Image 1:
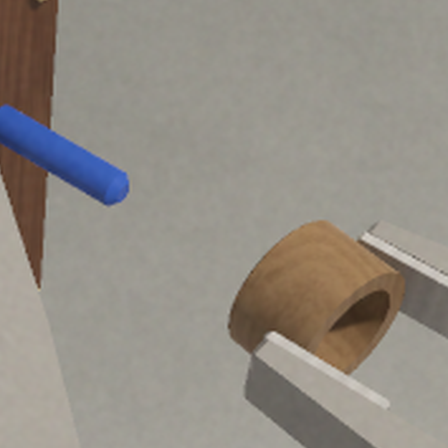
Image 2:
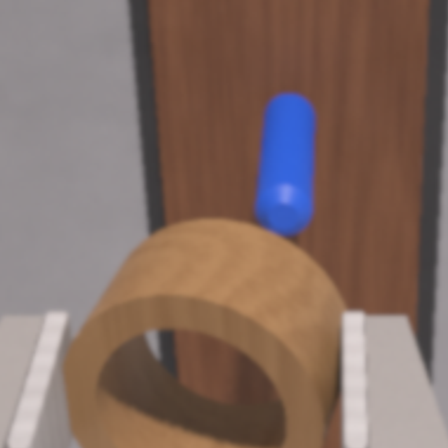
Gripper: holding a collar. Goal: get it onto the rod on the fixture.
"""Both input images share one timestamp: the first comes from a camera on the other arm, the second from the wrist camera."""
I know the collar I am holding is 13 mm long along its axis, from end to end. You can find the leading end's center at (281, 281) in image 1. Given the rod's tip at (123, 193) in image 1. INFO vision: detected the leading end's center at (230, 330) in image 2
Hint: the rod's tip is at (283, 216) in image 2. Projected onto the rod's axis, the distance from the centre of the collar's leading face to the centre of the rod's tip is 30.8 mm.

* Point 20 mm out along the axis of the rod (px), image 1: (229, 255)
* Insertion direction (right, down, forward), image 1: [-0.74, -0.47, 0.48]
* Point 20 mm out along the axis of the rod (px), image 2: (277, 314)
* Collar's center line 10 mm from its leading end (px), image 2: (200, 392)
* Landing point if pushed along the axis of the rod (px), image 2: (247, 173)
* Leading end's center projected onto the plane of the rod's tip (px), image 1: (111, 183)
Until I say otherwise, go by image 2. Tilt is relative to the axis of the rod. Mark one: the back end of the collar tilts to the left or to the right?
left
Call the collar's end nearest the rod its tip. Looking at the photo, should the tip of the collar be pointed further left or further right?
It should be pointed further left.
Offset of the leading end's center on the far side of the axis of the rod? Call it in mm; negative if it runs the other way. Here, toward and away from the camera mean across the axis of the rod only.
-5
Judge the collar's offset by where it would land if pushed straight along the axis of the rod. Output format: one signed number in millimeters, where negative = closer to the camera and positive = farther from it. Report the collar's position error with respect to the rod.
-5
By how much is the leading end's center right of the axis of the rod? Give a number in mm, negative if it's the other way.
-4
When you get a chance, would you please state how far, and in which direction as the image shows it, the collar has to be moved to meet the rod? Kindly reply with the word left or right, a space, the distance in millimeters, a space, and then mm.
right 4 mm
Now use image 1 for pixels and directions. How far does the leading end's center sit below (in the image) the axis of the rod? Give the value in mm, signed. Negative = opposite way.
0
